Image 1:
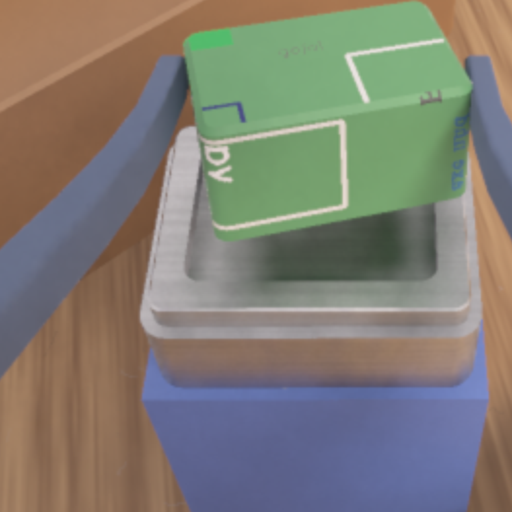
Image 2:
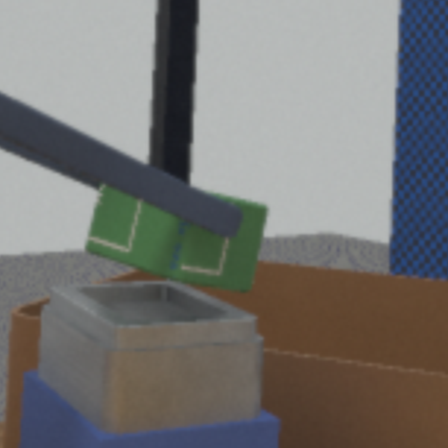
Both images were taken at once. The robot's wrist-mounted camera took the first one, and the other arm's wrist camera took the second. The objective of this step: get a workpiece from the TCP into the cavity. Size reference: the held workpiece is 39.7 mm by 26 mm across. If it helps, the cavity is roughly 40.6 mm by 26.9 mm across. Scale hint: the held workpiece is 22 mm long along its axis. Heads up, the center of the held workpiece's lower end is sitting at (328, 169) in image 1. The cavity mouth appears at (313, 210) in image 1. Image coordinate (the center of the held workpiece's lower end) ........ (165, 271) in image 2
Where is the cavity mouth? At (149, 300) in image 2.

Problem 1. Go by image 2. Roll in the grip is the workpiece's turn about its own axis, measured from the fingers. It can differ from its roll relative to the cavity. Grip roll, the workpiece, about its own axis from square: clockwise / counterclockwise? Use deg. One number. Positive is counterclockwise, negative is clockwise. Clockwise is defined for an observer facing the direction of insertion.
15
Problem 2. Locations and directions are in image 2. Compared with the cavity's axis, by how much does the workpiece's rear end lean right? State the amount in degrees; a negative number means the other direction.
10
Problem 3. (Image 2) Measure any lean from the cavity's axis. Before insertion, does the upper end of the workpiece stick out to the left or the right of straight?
right
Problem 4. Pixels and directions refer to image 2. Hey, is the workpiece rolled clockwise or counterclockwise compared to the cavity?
counterclockwise
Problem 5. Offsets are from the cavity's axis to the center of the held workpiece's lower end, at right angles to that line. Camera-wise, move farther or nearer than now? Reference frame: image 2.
Farther
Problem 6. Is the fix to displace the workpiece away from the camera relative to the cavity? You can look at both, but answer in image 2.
Yes
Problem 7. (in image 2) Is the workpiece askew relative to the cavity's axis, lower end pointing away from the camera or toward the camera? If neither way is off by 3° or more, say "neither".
toward
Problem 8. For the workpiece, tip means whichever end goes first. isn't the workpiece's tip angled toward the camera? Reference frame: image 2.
yes
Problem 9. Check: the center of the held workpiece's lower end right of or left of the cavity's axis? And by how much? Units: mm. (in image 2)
right, 4 mm
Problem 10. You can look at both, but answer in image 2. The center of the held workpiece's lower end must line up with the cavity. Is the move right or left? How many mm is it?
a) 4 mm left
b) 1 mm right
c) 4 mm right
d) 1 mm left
a
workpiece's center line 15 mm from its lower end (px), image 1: (324, 96)
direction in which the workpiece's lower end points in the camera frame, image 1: [0.01, 0.81, 0.59]
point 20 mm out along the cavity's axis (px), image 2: (153, 221)
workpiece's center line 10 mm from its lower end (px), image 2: (174, 232)
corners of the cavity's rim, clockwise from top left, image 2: (72, 288), (165, 283), (232, 314), (129, 320)
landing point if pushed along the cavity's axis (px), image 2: (163, 302)
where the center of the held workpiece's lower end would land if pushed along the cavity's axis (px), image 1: (330, 195)
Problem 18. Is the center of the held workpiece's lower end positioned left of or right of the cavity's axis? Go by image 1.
right
